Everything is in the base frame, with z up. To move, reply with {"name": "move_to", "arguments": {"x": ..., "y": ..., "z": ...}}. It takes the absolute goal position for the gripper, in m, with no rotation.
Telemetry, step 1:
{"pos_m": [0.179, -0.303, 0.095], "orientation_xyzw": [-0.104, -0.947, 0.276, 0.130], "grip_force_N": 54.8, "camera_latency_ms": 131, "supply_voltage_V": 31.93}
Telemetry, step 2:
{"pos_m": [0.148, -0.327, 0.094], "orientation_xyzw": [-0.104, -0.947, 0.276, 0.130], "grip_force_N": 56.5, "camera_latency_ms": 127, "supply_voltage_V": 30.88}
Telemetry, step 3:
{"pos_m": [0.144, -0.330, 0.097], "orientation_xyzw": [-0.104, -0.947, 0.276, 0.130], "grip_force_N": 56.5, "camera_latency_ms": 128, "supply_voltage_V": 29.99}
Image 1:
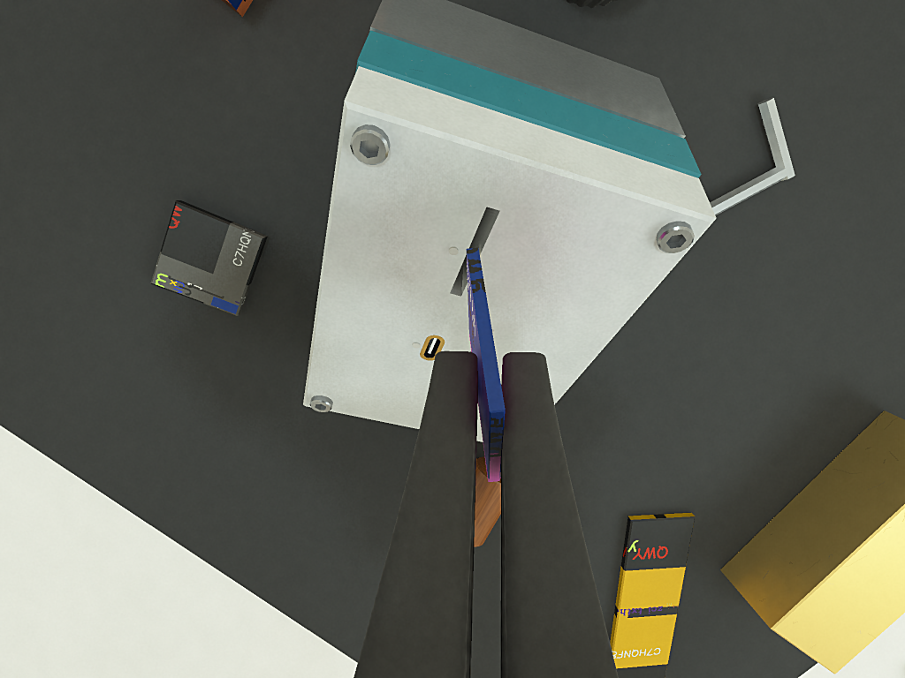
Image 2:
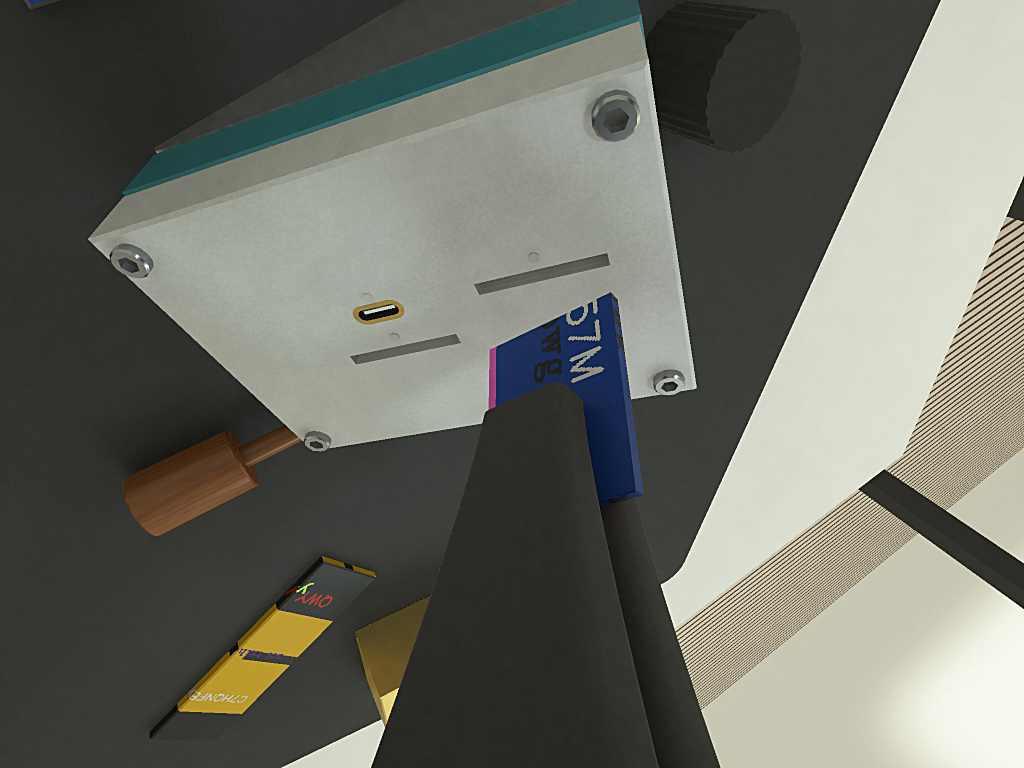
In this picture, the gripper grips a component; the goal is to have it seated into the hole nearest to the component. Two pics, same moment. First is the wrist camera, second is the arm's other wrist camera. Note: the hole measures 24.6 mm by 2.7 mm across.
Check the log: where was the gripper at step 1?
[0.179, -0.303, 0.095]
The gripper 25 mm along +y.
{"name": "move_to", "arguments": {"x": 0.144, "y": -0.305, "z": 0.097}}
